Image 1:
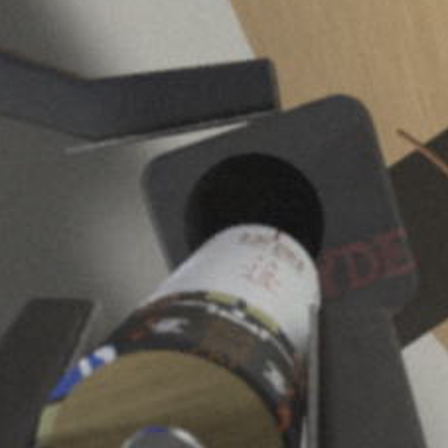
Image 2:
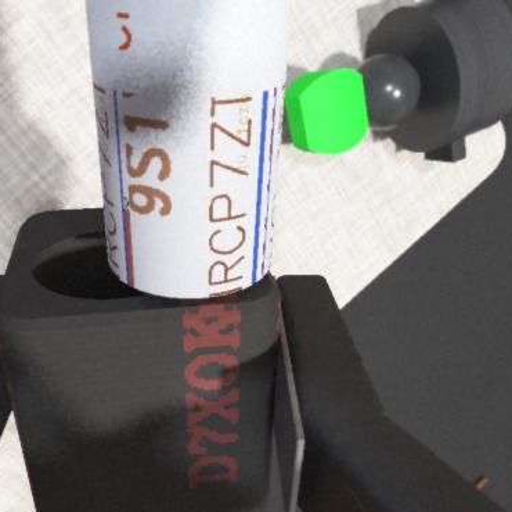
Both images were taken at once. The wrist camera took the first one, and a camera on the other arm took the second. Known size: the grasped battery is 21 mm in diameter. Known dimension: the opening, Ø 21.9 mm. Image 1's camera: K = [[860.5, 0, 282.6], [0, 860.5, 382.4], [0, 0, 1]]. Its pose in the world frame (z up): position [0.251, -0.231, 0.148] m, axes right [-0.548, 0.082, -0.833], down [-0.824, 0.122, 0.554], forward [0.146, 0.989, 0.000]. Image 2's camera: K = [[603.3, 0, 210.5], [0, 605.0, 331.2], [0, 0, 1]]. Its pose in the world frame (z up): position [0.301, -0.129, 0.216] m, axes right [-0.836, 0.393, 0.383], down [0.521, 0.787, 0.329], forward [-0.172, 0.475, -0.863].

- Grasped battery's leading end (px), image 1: (252, 292)
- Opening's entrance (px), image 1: (254, 225)
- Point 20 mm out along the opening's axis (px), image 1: (245, 239)
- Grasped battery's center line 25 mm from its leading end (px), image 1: (233, 330)
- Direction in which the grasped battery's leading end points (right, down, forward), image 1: [0.06, -0.30, 0.95]
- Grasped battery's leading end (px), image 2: (190, 258)
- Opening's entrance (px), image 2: (115, 260)
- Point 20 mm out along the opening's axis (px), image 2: (99, 103)
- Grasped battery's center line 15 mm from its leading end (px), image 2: (189, 142)
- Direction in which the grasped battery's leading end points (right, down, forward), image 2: [-0.01, 0.83, 0.56]
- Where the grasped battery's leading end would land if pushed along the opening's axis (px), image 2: (190, 266)
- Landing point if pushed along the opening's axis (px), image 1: (252, 291)
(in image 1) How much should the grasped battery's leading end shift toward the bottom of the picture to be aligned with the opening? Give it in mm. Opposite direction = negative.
-10
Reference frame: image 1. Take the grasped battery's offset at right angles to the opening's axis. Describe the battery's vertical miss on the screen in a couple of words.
Too far down
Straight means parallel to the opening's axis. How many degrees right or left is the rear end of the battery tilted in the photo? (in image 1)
2° left.
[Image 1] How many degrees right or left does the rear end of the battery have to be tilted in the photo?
2° right.
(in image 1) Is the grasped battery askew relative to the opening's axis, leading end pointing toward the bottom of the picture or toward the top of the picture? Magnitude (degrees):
Up, 2 degrees
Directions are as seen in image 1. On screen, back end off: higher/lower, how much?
Lower, 2°
